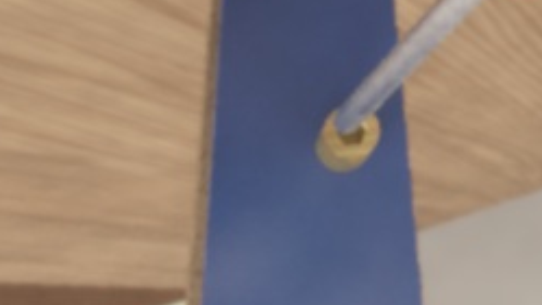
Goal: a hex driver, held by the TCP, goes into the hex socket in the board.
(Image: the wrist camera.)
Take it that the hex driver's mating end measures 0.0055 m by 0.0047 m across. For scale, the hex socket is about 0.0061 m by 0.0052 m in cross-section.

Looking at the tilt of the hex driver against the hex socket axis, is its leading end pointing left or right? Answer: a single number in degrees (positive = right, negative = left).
-7
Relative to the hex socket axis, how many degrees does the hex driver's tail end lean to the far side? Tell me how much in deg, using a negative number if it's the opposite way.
+6
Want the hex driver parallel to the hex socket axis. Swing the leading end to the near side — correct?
No
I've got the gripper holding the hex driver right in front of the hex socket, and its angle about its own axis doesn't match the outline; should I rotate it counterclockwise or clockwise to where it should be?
Rotate it 13° clockwise.
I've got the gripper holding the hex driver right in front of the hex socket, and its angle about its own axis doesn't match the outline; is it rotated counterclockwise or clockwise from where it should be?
It's rotated 13° counterclockwise from where it should be.
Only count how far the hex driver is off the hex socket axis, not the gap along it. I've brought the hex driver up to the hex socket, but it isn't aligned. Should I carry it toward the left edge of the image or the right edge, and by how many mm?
The right edge, 2.2 mm
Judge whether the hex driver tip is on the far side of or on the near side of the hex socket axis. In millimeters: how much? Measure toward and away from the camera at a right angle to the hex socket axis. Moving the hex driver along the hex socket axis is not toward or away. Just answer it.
1.5 mm to the near side
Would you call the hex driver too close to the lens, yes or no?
Yes
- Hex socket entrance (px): (352, 131)
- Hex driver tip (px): (344, 122)
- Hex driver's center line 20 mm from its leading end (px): (385, 78)
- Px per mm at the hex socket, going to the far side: 4.9
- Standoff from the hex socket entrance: 5.4 mm
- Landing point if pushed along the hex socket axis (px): (339, 132)
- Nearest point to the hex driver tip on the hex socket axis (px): (358, 121)
